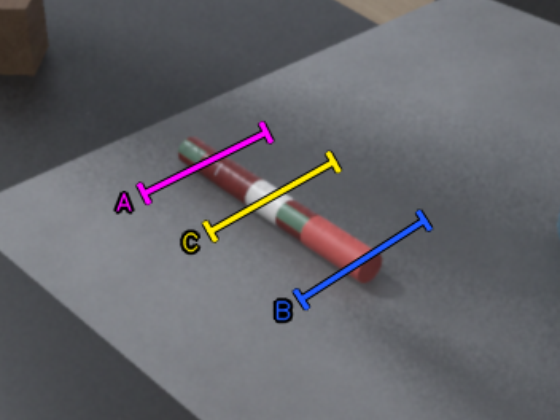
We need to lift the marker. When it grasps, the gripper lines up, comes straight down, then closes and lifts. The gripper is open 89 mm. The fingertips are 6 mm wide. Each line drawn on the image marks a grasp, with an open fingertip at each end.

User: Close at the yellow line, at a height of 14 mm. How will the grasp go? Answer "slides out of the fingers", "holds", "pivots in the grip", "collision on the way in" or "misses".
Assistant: slides out of the fingers
